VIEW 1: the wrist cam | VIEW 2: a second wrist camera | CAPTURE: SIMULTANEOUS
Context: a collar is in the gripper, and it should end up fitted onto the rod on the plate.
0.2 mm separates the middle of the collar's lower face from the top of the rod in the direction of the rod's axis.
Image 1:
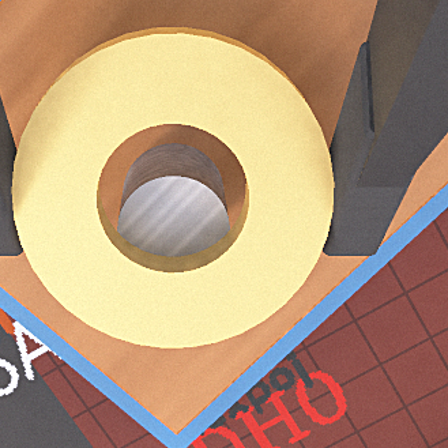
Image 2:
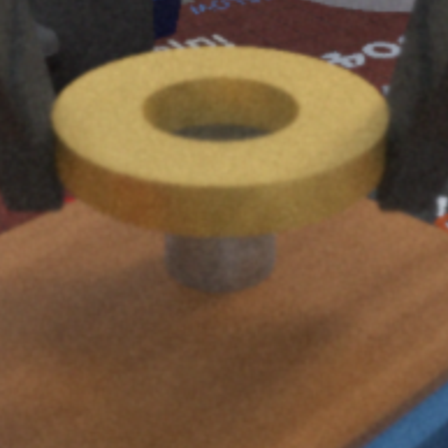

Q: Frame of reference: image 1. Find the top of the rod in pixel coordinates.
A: (173, 231)
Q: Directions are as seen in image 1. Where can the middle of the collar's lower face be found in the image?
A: (172, 186)
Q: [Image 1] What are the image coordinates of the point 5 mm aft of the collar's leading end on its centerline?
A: (172, 198)
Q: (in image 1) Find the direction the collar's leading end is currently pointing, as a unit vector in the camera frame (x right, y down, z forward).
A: [0.00, -0.41, 0.91]
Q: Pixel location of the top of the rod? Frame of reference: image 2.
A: (219, 136)
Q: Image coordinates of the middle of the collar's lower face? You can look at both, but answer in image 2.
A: (220, 156)
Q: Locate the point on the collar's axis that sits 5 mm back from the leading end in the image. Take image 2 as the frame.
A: (220, 113)
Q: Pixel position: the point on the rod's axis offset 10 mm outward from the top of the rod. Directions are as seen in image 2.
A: (219, 50)
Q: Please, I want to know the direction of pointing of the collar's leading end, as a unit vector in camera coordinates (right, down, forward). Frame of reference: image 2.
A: [0.00, 0.82, 0.57]
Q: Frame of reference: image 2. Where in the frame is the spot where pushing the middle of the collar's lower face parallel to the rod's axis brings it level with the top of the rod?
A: (220, 157)
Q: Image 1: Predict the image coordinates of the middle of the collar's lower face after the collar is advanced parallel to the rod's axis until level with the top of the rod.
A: (172, 186)
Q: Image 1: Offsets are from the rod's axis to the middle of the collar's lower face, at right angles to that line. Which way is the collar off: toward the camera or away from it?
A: Toward the camera, 5.3 mm.
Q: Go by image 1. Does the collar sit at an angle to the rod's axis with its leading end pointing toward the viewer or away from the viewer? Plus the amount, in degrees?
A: 0°
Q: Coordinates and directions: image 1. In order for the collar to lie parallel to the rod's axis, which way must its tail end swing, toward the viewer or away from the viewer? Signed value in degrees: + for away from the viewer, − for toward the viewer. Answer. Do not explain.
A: 0
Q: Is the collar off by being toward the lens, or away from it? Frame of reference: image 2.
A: Toward the lens, 5.3 mm.
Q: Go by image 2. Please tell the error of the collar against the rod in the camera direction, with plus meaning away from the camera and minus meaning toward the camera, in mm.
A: -5.3 mm
